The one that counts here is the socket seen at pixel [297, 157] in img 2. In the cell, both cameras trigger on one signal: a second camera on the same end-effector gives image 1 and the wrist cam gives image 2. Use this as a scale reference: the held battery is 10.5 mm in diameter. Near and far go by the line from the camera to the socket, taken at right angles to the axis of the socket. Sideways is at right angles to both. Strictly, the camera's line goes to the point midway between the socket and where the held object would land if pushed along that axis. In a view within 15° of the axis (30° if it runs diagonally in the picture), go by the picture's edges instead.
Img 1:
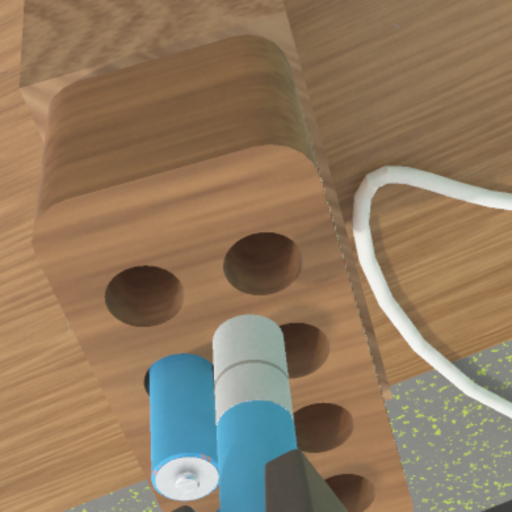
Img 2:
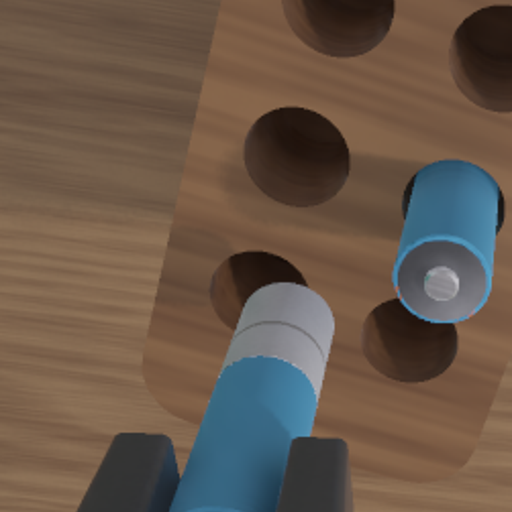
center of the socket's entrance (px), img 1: [292, 351]
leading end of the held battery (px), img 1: [247, 339]
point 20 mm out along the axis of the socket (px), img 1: [309, 443]
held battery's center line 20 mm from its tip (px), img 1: [256, 442]
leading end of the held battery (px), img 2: [288, 321]
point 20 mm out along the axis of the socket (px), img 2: [264, 223]
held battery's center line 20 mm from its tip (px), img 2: [261, 412]
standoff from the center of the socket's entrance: 11 mm
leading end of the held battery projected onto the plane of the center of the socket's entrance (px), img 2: [304, 280]
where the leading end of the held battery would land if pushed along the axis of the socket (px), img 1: [241, 290]
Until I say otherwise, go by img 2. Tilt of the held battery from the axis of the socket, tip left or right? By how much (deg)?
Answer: 2° left
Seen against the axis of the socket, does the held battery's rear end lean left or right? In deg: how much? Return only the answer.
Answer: 2° right
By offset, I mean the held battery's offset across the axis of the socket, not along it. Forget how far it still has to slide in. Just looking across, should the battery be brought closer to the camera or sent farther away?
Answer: closer
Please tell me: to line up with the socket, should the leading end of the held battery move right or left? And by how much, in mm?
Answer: 6 mm left
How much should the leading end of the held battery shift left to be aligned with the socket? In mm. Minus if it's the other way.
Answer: 6
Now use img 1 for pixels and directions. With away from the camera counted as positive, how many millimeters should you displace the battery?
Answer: 14 mm
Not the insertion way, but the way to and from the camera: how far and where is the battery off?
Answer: 14 mm too close to the camera
